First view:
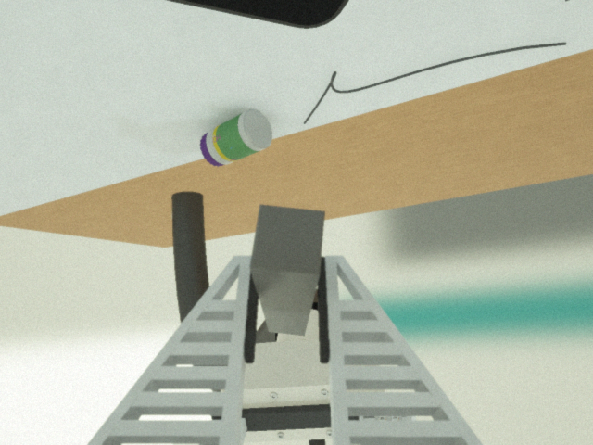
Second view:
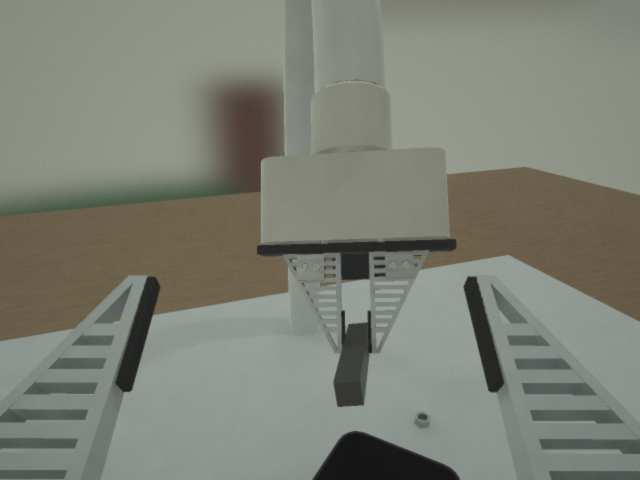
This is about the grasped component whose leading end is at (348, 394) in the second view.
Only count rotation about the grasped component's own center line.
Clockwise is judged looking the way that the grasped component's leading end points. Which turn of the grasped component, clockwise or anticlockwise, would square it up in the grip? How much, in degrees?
Anticlockwise, 6°
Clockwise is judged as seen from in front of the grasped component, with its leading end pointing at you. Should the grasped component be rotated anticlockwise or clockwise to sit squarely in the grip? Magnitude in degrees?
Clockwise, 6°
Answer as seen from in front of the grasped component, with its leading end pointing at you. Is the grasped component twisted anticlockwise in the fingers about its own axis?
Yes
